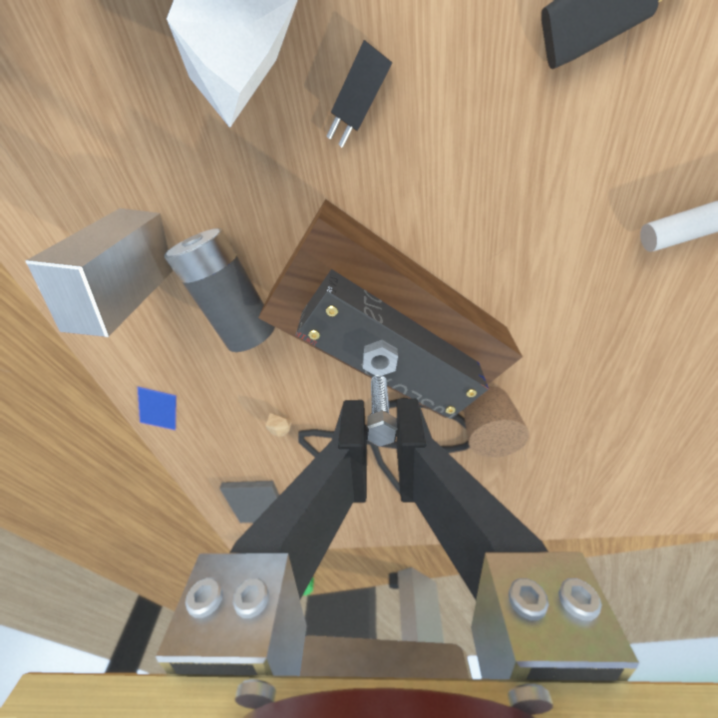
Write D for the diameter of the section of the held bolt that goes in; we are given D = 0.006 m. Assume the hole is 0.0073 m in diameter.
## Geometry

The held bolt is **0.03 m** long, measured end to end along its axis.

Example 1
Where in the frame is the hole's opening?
(380, 362)

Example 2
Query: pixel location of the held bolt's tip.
(378, 380)

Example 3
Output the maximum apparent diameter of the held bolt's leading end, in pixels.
15

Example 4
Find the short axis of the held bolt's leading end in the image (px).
13

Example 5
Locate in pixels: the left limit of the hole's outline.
(370, 362)

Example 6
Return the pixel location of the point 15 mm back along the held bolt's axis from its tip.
(380, 405)

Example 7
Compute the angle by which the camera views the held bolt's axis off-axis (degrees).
35

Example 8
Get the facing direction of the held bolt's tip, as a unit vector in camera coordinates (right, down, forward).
[0.02, -0.52, 0.86]

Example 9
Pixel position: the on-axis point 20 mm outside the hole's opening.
(381, 398)

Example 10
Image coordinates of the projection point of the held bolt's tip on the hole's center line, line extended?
(380, 376)

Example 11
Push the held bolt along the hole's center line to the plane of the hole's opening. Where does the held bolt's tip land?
(378, 366)

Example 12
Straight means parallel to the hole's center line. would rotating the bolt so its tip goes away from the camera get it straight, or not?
no

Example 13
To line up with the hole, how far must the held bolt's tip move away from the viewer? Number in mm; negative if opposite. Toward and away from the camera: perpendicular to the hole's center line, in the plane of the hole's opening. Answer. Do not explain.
-2

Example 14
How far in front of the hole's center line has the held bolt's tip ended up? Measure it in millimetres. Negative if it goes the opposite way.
-2

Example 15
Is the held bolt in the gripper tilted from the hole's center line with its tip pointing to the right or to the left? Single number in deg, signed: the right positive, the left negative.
-1
